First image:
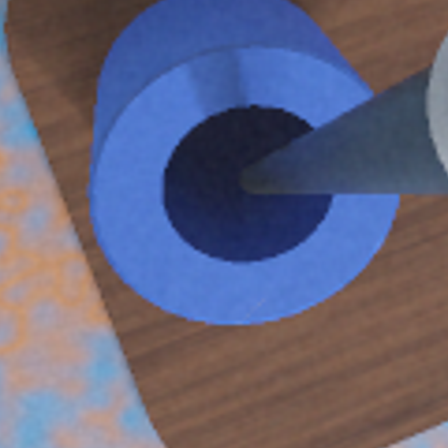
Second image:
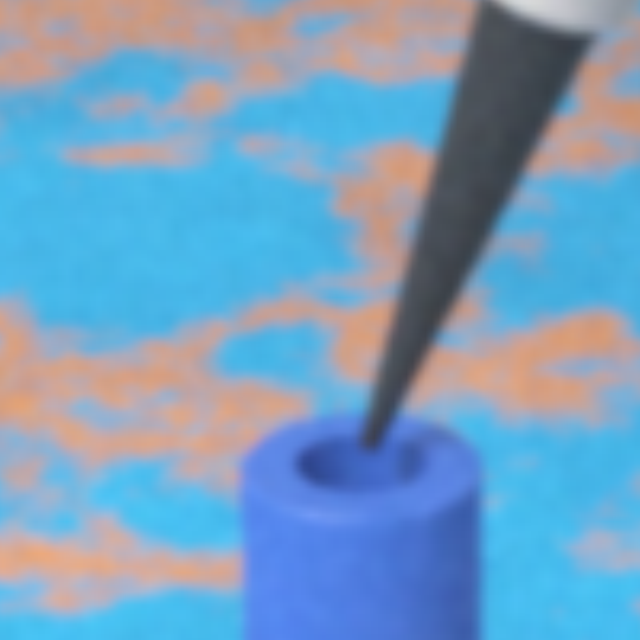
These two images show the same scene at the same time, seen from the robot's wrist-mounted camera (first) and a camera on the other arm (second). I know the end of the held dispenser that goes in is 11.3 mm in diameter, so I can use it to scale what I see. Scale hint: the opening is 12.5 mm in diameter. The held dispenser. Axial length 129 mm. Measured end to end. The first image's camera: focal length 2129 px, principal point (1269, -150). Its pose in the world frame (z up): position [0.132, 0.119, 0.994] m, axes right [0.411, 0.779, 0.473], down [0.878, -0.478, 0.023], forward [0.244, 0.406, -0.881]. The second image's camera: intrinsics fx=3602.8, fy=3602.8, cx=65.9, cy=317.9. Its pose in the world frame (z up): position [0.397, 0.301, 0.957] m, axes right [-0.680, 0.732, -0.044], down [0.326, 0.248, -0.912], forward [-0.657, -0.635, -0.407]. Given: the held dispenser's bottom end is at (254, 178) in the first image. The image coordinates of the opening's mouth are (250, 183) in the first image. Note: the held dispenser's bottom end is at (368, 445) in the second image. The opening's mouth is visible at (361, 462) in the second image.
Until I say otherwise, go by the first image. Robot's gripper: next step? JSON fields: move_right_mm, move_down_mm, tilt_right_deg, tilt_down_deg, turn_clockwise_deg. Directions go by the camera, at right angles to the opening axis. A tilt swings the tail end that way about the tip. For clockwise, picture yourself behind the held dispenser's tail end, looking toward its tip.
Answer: {"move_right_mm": -0.2, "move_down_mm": 0.7, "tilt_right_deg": -16, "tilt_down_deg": 13, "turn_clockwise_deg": 0}
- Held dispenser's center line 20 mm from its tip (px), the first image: (353, 153)
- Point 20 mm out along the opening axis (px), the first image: (265, 229)
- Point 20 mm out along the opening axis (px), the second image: (359, 264)
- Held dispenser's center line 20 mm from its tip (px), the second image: (436, 273)
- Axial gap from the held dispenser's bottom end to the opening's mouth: 1.8 mm
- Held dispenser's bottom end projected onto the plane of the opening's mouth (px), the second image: (369, 462)
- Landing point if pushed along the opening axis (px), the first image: (253, 175)

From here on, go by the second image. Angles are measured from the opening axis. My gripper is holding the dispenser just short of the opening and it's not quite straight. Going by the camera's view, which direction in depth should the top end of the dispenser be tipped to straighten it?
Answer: Away from the camera

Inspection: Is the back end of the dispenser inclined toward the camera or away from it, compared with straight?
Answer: The back end is inclined 10° toward the camera.

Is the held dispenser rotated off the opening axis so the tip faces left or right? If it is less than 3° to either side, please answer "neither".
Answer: Left

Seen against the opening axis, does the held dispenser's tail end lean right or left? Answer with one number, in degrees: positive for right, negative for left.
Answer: 18
